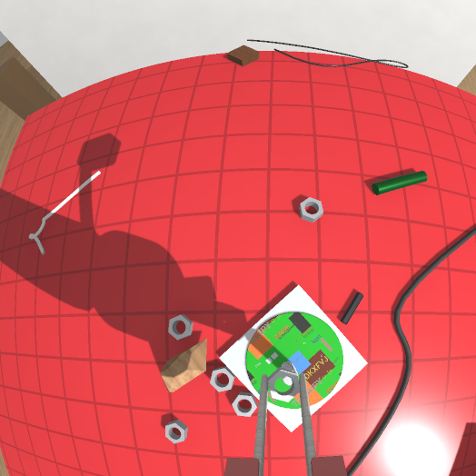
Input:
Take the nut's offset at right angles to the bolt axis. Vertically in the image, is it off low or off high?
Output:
Low
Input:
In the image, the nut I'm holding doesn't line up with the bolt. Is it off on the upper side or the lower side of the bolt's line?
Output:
lower
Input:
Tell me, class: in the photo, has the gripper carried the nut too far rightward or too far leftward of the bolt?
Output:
It has carried it too far leftward.
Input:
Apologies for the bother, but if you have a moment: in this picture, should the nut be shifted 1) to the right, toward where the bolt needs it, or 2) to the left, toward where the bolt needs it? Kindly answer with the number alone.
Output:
1
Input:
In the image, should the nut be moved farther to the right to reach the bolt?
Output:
Yes
